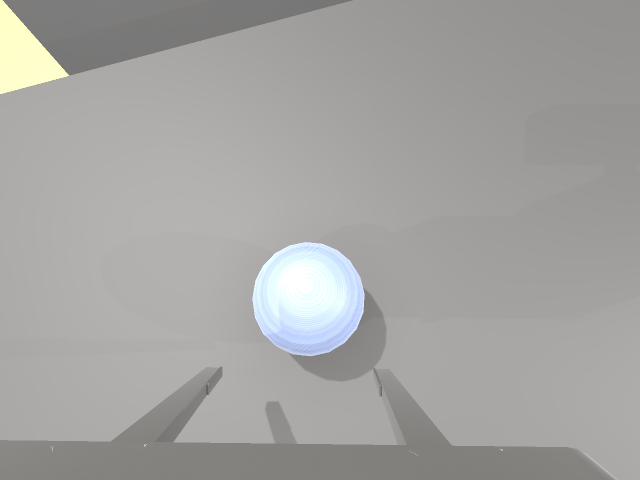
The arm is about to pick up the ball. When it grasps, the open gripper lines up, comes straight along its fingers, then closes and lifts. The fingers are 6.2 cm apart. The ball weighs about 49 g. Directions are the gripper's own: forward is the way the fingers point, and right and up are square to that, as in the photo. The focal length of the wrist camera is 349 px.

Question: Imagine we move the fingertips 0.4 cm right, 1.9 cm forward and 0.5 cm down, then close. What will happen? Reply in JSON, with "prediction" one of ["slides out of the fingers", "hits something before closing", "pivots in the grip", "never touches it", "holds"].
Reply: {"prediction": "never touches it"}

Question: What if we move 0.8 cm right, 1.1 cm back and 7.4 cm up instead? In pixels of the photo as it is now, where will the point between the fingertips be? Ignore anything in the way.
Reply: (317, 189)

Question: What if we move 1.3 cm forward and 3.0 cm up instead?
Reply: (299, 295)

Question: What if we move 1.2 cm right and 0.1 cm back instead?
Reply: (327, 373)

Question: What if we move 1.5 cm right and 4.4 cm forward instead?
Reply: (332, 341)

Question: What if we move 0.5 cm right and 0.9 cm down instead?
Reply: (308, 394)

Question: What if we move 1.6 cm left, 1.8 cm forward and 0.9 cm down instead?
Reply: (266, 376)

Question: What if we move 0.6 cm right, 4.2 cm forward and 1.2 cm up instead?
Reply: (315, 320)
